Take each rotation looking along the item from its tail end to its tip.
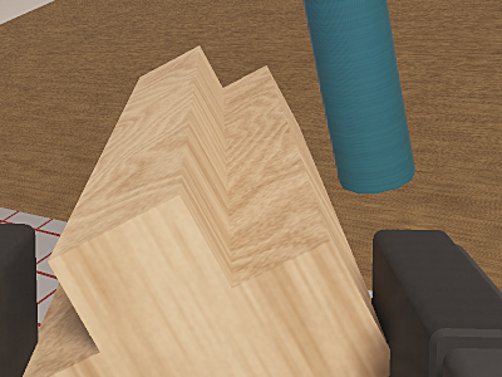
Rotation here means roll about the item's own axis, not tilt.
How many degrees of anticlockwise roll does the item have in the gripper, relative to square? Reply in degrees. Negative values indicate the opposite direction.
28
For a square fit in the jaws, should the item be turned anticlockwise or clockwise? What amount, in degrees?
Clockwise, 28°
